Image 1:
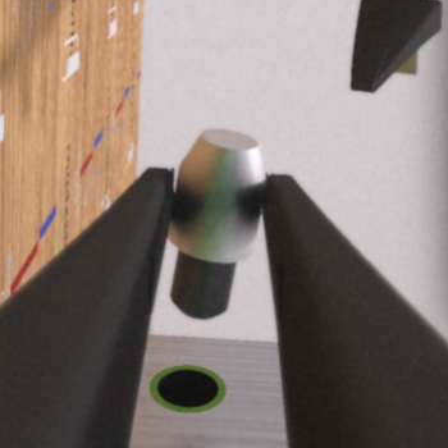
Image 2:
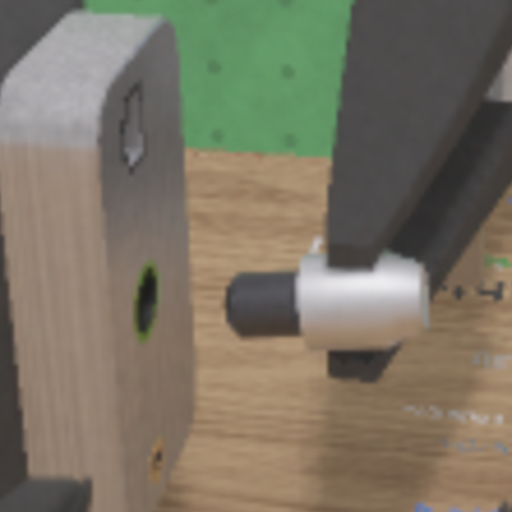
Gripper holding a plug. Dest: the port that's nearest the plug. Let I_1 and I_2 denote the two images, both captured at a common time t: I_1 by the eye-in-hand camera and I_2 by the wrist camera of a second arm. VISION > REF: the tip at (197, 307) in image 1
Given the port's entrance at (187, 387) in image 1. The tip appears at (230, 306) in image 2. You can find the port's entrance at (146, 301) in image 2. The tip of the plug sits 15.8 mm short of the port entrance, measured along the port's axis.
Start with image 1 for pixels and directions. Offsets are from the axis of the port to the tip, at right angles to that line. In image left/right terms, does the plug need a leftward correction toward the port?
Yes

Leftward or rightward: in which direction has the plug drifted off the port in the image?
Rightward

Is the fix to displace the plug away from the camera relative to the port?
No

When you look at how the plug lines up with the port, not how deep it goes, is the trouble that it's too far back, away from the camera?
Yes

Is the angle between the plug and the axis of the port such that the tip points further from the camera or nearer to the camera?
Further

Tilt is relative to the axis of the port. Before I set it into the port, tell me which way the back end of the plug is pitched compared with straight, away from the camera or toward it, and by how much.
Toward the camera by 3°

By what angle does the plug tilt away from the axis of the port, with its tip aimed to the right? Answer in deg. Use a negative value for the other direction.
-8
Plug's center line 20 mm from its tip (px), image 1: (216, 210)
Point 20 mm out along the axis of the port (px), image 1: (192, 287)
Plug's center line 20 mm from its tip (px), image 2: (342, 300)
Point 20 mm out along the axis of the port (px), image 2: (255, 312)
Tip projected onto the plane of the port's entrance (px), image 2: (144, 298)
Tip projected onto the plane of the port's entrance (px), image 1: (193, 385)
